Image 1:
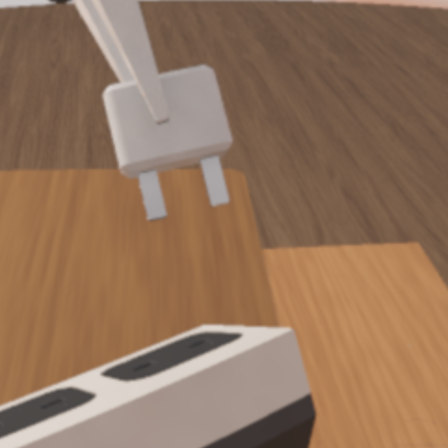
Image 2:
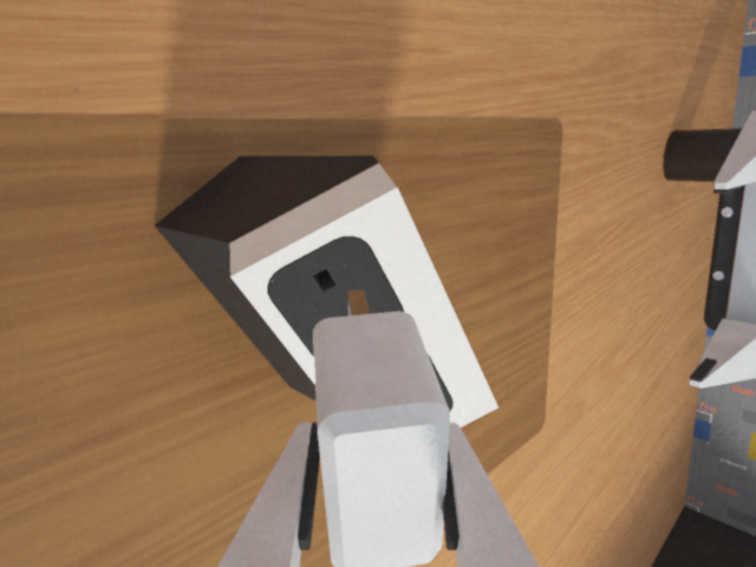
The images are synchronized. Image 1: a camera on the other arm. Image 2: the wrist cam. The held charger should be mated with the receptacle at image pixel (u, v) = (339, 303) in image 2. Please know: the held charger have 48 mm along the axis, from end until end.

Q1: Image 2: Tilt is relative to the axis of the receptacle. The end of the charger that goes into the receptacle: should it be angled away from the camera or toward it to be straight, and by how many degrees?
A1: Toward the camera, 5°
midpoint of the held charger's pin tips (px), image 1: (189, 212)
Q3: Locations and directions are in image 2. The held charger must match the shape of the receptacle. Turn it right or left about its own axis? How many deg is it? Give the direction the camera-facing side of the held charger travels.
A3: left, 24 degrees
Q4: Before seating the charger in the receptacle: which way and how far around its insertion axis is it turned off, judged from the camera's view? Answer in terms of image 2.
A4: clockwise 24°
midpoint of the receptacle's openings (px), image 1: (170, 354)
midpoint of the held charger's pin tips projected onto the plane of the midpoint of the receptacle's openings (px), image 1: (226, 335)
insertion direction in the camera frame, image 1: [0.30, 0.95, 0.09]
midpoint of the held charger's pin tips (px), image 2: (357, 339)
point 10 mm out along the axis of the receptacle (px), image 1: (162, 327)
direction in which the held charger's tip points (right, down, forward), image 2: [-0.14, -0.47, 0.87]
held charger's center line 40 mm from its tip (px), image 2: (381, 468)
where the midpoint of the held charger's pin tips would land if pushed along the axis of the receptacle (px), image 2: (327, 252)
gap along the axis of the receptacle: 45 mm
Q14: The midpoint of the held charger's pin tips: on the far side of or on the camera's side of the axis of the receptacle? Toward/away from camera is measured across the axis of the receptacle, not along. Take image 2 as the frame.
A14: camera's side
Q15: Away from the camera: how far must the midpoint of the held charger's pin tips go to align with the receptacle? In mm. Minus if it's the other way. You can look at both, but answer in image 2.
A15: 21
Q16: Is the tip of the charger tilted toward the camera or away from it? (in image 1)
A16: toward
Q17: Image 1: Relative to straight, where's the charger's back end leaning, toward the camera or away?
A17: It's leaning away from the camera.
